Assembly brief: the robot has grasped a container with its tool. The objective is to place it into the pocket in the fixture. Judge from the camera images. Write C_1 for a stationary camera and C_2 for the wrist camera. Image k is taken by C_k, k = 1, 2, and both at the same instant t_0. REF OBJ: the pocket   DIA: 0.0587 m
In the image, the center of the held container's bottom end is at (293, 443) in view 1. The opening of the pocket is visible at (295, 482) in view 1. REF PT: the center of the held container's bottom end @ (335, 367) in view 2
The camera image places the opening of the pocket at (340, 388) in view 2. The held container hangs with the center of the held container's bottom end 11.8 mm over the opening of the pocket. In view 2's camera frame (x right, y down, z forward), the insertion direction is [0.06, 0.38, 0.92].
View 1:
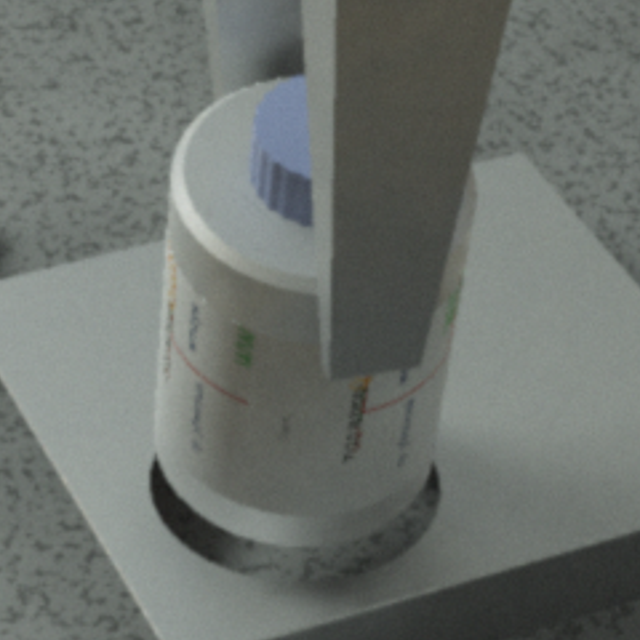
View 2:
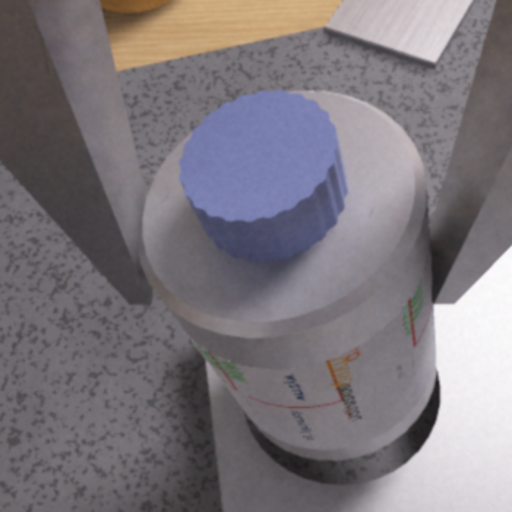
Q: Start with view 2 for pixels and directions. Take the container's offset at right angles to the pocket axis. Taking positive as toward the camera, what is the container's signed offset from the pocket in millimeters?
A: -1.1 mm
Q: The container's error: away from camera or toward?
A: Away from the camera.
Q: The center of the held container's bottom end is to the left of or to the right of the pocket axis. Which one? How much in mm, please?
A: 1.4 mm left
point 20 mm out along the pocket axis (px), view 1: (298, 406)
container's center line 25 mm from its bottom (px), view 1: (303, 359)
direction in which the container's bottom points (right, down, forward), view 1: [-0.07, 0.65, 0.76]
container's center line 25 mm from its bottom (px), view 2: (320, 325)
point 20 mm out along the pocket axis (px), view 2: (341, 358)
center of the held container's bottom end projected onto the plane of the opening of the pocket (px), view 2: (335, 384)
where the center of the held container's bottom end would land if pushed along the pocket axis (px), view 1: (291, 487)
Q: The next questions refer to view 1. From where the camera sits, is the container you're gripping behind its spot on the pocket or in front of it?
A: In front
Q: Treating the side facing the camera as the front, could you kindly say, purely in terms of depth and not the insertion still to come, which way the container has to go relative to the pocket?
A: Toward the back
